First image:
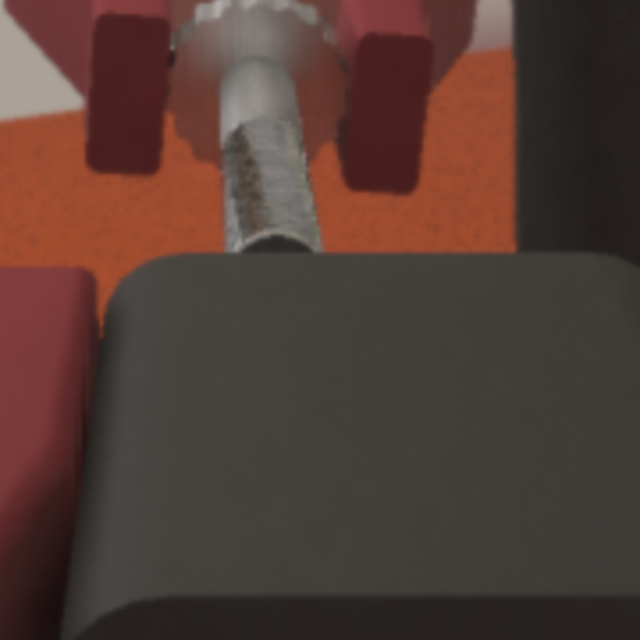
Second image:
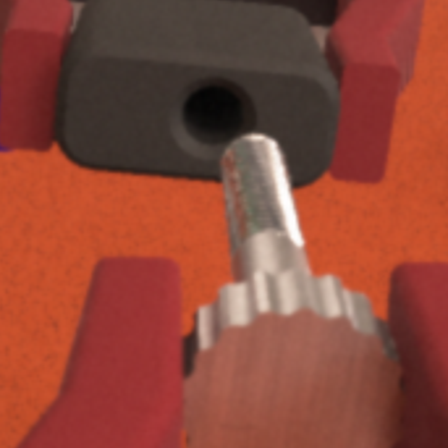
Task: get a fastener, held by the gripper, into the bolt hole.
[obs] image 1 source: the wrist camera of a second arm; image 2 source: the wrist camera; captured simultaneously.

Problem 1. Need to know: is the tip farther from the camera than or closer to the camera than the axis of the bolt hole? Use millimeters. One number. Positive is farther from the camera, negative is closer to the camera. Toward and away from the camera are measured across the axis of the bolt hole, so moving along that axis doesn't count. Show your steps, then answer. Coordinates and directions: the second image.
The second image: tip at (252, 163), bolt hole at (213, 119)
The first image: tip at (276, 279), bolt hole at (350, 356)
Let g be the gap along the axis, d the offset away from the second image's camera, and s the offset to the right in the second image
s ≈ 5.3 mm
In the second image it looks 7.4 mm out along the axis: 0.3 g + 0.95 d - 0.04 s = 7.4
In the first image it looks 8.1 mm out along the axis: 0.5 g - 0.79 d + 0.34 s = 8.1
Solving: g = 16.8 mm, d = 2.7 mm
Final answer: 2.7
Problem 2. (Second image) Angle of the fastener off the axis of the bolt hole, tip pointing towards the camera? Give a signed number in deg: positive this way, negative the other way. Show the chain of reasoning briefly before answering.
Tip at (252, 163)
50 mm back along its center line: (279, 330)
If it were straight, that would be at (278, 309)
The difference has a component of 21.6 px farther from the camera
At about 7.89 px/mm, that's 21.6 / 7.89 = 2.7 mm
Its back end leans asin(2.7 / 50) = 3° that way, so its tip points closer to the camera
Final answer: 3
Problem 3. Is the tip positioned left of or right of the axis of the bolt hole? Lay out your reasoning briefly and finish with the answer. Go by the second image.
Tip at (252, 163), bolt hole at (213, 119)
Gap along the axis ≈ 16.7 mm
Pushed straight in, it lands at (246, 129)
Its miss has a component of 31.8 px right
Scale that way ≈ 6.0 px/mm
Offset = 31.8 / 6.0 = 5.3 mm
Final answer: Right
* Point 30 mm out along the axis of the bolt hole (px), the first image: (328, 207)
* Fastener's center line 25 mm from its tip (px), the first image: (266, 184)
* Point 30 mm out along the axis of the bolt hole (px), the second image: (219, 181)
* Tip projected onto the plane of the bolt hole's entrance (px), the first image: (283, 369)
